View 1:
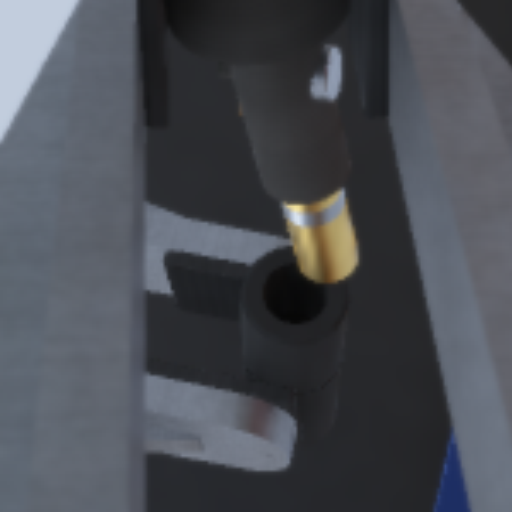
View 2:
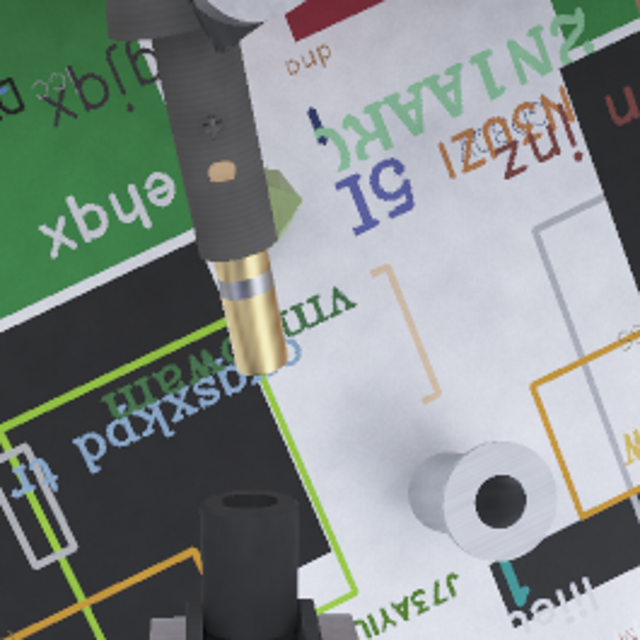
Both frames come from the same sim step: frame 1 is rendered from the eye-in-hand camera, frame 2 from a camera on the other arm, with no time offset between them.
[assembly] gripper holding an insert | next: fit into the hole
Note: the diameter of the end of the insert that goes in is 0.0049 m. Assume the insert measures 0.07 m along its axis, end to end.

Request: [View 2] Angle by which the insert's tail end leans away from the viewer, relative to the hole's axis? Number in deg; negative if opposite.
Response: -14.4
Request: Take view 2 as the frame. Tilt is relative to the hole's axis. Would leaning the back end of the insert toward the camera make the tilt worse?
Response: Yes
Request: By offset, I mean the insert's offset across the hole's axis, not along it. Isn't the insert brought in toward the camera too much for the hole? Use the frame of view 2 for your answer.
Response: No
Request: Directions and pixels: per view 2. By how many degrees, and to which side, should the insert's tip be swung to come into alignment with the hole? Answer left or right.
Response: 10.9 degrees, left
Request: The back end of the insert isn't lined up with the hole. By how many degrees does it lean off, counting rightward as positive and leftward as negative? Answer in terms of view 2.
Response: -10.9°
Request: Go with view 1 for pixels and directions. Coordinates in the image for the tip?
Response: [328, 259]
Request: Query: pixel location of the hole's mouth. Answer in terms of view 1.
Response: [295, 293]
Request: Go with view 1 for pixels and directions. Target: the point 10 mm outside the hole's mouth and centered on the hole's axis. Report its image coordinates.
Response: [297, 245]
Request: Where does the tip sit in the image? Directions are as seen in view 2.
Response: [263, 364]
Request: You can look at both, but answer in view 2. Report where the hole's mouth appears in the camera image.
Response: [249, 501]
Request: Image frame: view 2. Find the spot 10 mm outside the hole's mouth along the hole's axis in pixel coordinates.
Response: [247, 392]
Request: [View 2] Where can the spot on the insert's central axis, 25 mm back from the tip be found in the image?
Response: [203, 79]
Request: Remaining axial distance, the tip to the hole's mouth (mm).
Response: 12.1 mm
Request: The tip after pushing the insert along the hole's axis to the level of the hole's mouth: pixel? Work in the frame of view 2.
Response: [264, 493]
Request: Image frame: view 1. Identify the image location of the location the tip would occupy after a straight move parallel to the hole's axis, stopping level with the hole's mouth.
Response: [323, 317]
